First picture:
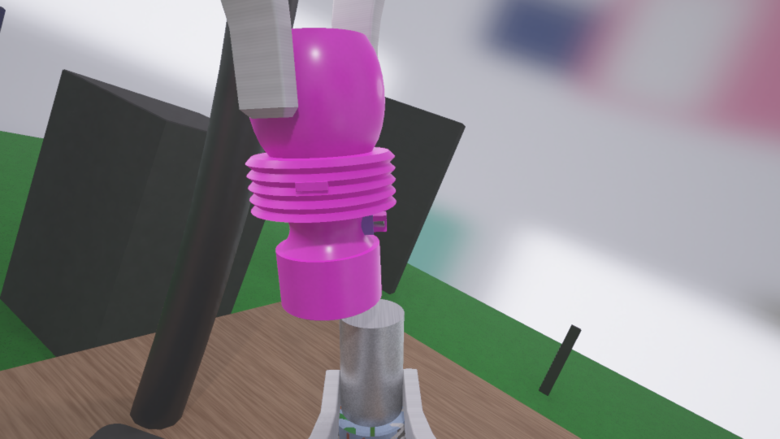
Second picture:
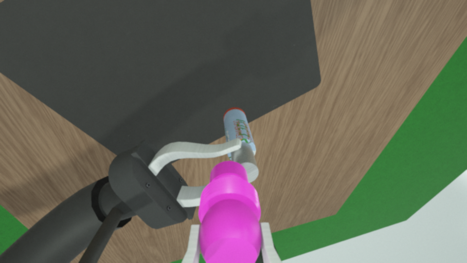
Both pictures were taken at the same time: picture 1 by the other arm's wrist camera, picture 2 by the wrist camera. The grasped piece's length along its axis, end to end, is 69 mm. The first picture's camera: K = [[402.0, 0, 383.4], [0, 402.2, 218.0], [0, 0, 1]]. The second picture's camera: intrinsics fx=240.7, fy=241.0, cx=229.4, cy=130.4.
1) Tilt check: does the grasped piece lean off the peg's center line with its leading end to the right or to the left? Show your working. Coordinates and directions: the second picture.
Leading end at [228, 176]
50 mm back along its center line: [230, 227]
If it were straight, that would be at [233, 228]
The difference has a component of 3.3 px to the left
At about 1.72 px/mm, that's 3.3 / 1.72 = 1.9 mm
Its back end leans asin(1.9 / 50) = 2° that way, so its leading end points to the right
Final answer: right

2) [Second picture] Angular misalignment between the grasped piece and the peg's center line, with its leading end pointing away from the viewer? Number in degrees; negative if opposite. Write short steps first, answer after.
If it were straight, the grasped piece would be seen about 37° from end-on
It's seen about 35° from end-on
Its back end leans 37 - 35 = 2° toward the viewer, so its leading end points away from the viewer
Final answer: +2

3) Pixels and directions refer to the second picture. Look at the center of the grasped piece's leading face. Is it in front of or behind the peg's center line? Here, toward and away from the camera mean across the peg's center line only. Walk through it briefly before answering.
The second picture: leading end at [228, 176], peg at [245, 173]
The first picture: leading end at [332, 296], peg at [371, 312]
Let g be the gap along the axis, d the offset away from the second picture's camera, and s the offset to the right in the second picture
s ≈ -13.9 mm
In the second picture it looks -0.1 mm out along the axis: 0.6 g + 0.8 d + 0.05 s = -0.1
In the first picture it looks 4.5 mm out along the axis: 0.9 g - 0.16 d + 0.41 s = 4.5
Solving: g = 10.1 mm, d = -6.8 mm
Final answer: in front
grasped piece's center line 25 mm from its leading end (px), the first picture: [325, 212]
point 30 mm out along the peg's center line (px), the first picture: [371, 221]
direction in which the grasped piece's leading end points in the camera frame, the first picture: [0.04, 0.97, 0.25]
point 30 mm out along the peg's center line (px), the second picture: [251, 198]
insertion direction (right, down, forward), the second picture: [-0.06, -0.44, 0.90]
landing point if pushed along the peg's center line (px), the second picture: [228, 168]
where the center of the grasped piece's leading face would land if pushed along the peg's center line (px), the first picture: [333, 328]
